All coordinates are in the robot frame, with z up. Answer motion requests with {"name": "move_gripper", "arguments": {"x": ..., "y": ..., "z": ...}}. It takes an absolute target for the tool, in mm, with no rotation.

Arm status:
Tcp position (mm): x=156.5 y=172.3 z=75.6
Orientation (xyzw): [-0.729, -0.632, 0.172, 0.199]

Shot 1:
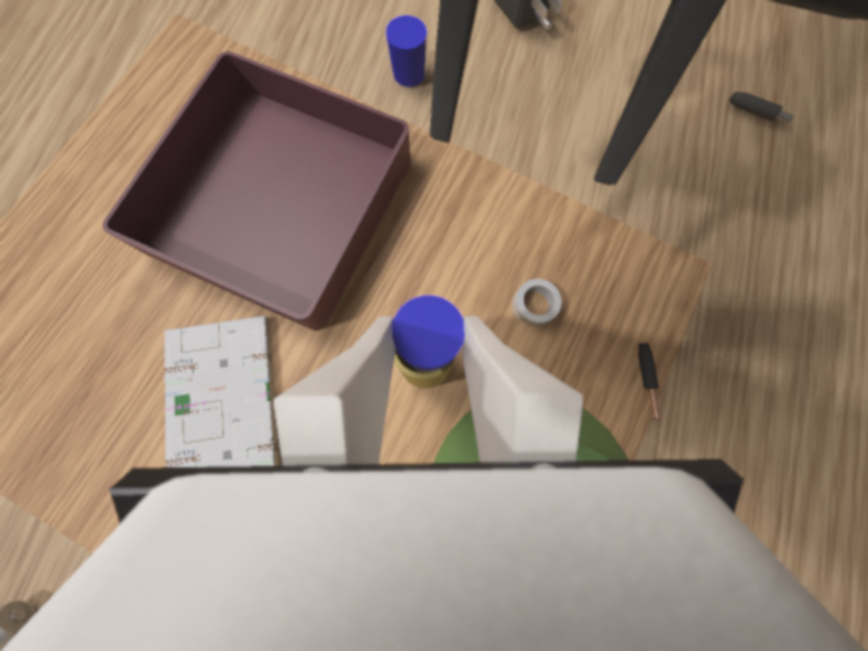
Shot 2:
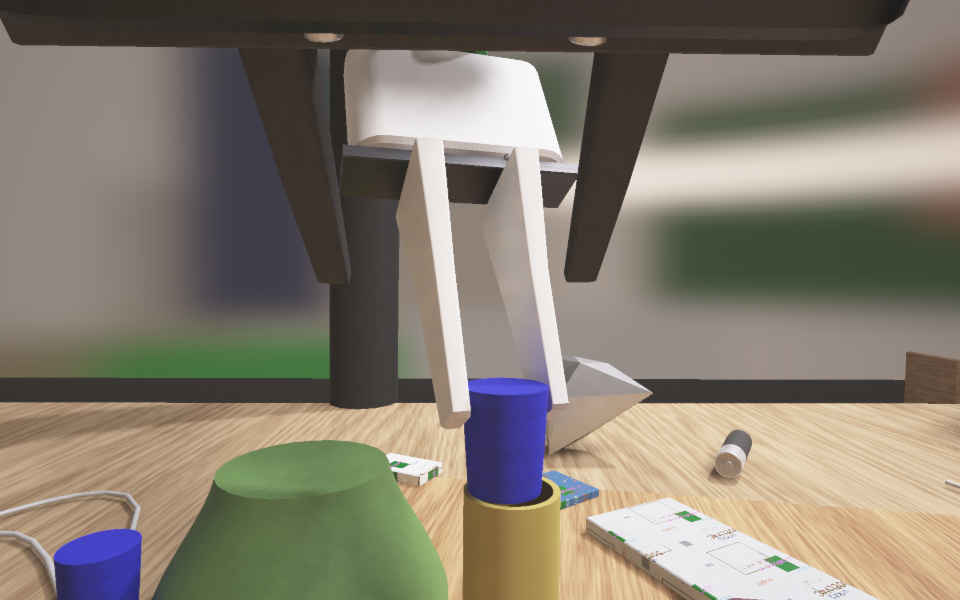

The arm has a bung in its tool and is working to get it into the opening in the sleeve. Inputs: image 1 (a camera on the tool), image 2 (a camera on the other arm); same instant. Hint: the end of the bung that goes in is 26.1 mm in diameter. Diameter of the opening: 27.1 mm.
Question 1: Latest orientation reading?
[-0.729, -0.632, 0.172, 0.199]

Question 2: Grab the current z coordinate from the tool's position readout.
75.6

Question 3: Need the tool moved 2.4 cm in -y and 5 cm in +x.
{"name": "move_gripper", "arguments": {"x": 206.5, "y": 148.3, "z": 75.6}}
